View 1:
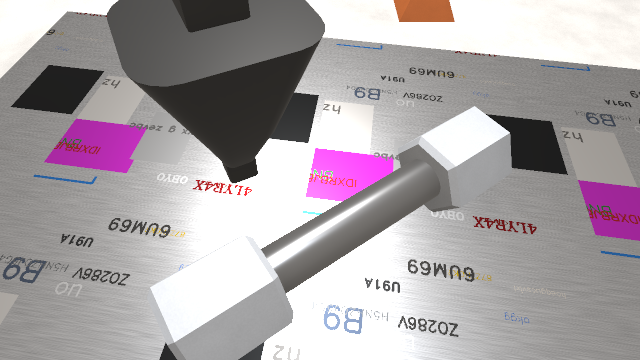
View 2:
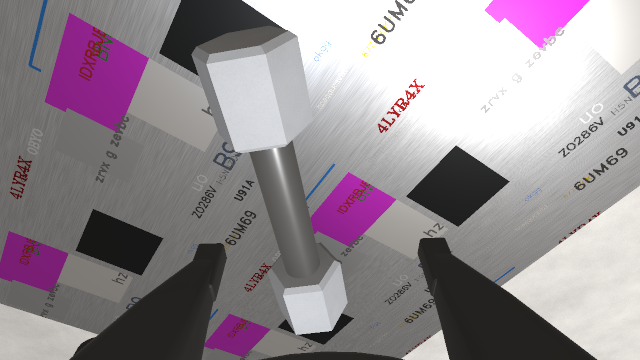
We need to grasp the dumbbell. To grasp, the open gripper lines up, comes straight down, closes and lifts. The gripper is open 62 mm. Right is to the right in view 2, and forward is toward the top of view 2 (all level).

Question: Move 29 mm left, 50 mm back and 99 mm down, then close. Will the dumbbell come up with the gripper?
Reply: Yes.

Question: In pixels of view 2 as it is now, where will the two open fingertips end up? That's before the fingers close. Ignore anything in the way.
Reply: [221, 194] and [322, 192]

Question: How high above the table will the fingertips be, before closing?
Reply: 12 mm

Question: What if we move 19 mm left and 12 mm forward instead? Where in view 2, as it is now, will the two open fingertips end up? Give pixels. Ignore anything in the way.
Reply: [157, 221] and [362, 216]

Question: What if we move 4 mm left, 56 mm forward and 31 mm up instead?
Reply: [123, 142] and [487, 133]
